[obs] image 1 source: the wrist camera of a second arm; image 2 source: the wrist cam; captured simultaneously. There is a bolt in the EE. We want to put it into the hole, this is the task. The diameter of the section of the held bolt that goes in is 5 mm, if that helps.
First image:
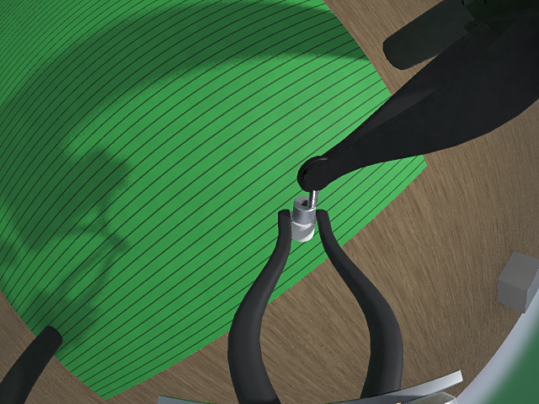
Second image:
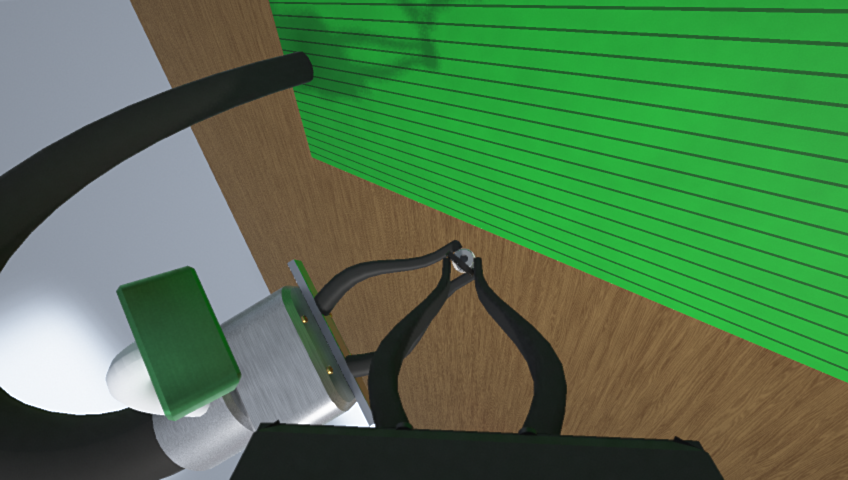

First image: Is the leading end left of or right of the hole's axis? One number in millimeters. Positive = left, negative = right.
-3.8
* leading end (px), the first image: [311, 205]
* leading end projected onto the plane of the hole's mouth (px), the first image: [311, 208]
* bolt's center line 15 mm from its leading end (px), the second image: [460, 264]
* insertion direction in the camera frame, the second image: [0.11, 0.14, 0.98]
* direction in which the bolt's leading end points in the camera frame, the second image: [0.11, 0.14, 0.98]
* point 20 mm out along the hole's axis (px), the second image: [463, 255]
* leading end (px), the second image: [460, 265]

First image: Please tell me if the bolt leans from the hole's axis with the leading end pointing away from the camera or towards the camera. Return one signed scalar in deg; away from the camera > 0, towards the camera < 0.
0
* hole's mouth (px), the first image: [305, 203]
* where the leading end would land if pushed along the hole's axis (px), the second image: [460, 266]
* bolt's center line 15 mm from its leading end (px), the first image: [315, 183]
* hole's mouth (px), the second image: [463, 258]
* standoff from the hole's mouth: 2.0 mm

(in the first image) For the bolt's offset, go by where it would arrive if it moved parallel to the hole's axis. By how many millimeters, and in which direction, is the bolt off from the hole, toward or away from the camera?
3.6 mm toward the camera

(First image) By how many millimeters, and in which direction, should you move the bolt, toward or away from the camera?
3.6 mm away from the camera
